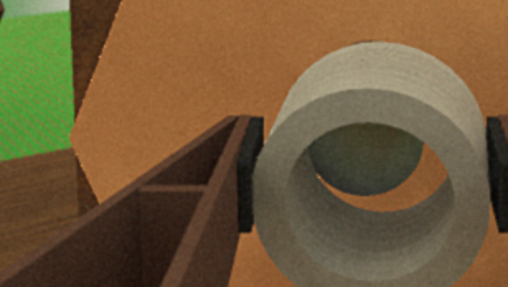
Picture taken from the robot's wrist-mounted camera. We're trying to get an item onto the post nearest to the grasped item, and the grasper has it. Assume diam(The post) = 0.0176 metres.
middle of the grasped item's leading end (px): (380, 142)
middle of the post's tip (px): (363, 139)
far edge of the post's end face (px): (356, 195)
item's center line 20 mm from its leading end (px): (369, 201)
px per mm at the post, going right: 6.8
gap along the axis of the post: 1 mm
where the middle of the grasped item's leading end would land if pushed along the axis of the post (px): (381, 140)
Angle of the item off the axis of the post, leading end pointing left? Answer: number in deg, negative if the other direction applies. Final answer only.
-2
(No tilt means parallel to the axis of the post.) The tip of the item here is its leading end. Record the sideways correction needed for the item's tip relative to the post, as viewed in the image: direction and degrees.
Left, 2°
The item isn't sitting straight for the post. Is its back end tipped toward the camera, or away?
Away
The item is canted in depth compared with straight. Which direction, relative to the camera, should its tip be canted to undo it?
Away from the camera
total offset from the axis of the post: 3 mm
